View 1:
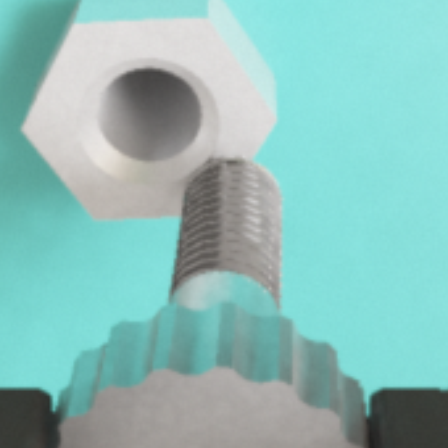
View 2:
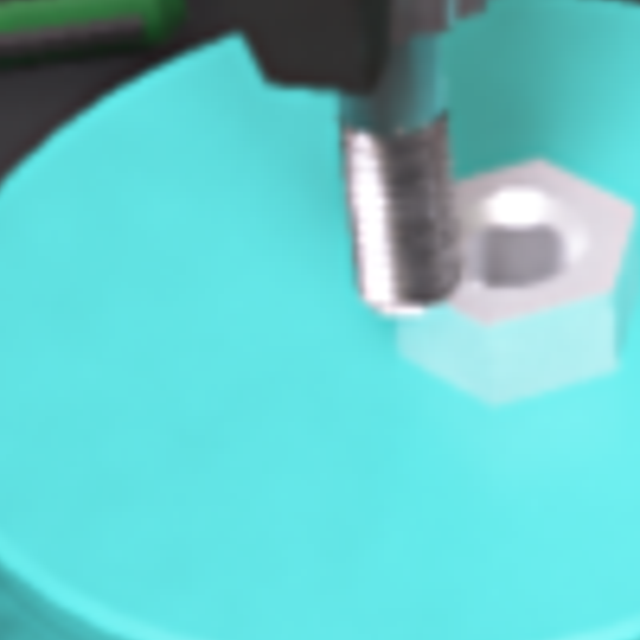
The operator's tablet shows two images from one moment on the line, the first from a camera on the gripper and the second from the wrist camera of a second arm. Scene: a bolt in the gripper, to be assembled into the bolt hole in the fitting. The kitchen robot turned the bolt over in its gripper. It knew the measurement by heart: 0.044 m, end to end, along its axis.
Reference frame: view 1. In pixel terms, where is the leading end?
(233, 197)
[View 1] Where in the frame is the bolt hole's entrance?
(148, 123)
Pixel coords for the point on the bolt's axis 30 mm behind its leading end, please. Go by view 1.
(217, 381)
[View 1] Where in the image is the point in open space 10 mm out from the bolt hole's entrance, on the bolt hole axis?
(141, 171)
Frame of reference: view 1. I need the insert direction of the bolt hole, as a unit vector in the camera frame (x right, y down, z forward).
[0.02, -0.69, 0.73]
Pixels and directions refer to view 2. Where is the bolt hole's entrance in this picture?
(514, 240)
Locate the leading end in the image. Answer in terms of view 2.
(408, 285)
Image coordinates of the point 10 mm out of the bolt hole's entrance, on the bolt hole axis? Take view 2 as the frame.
(507, 160)
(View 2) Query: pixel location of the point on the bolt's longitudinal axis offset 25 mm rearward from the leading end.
(388, 72)
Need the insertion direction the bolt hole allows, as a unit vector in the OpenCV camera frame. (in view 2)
[-0.04, 0.81, 0.58]
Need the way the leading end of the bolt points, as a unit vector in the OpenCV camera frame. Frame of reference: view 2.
[-0.04, 0.83, 0.55]
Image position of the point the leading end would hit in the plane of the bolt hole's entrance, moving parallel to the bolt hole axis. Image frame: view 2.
(409, 288)
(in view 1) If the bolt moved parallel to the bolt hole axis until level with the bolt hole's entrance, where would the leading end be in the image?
(233, 195)
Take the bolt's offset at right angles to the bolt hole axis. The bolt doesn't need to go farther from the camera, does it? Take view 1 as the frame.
No, it doesn't.
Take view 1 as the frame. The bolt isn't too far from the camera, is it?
Yes, it is.
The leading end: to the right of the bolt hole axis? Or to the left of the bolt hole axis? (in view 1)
Right
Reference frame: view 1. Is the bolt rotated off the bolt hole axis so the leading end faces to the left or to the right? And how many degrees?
Right, 2 deg
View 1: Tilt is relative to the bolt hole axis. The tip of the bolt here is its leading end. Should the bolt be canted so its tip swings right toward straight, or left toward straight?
Left
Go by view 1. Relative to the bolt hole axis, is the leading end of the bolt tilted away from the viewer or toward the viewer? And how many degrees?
0 deg
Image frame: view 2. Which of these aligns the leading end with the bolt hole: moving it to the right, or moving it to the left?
Right
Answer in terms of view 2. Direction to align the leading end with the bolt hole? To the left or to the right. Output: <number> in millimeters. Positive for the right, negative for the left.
10.3
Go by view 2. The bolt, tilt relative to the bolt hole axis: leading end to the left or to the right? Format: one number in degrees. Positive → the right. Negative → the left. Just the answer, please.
-1
